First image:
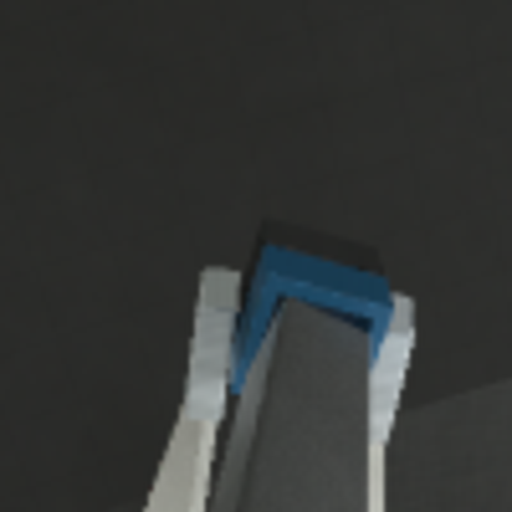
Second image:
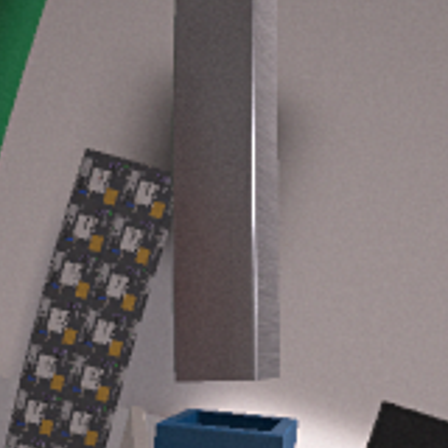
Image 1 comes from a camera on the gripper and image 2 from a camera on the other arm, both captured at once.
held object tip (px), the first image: [308, 357]
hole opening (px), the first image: [311, 351]
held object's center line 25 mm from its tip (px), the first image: [302, 397]
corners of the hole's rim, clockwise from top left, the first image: [278, 293], [374, 319], [343, 407], [249, 382]
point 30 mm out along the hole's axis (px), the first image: [318, 408]
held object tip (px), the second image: [228, 379]
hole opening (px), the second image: [231, 420]
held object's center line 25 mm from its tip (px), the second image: [227, 272]
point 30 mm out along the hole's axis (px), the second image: [241, 291]
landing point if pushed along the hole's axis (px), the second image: [226, 418]
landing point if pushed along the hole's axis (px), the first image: [306, 340]

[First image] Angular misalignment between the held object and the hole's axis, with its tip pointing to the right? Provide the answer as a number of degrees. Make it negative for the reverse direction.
5

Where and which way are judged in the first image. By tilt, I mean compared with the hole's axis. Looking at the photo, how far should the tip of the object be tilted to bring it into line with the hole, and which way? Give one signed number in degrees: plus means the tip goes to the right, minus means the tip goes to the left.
-5°

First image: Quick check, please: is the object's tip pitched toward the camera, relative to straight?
No

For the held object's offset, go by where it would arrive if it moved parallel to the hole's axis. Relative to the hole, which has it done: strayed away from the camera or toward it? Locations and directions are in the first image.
toward

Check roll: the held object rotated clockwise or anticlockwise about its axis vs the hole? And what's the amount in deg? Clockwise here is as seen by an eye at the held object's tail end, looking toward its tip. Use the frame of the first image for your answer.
clockwise, 9°

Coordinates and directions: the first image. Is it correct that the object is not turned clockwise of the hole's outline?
No
